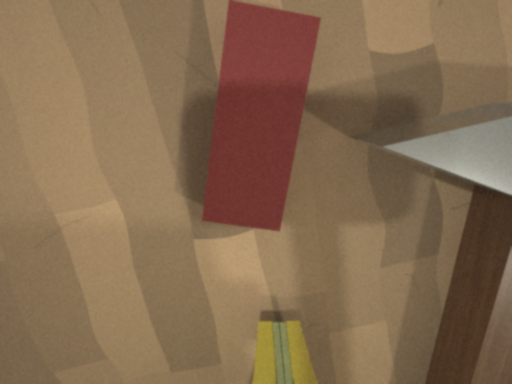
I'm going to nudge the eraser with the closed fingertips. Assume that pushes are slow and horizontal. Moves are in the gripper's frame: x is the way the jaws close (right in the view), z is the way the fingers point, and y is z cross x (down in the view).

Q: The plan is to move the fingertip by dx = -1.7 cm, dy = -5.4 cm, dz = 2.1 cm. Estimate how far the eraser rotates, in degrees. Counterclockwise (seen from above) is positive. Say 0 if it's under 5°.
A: -7

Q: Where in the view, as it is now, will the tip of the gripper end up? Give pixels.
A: [224, 172]

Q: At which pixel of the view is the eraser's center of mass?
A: [256, 125]

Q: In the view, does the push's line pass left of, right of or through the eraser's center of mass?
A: Left of it
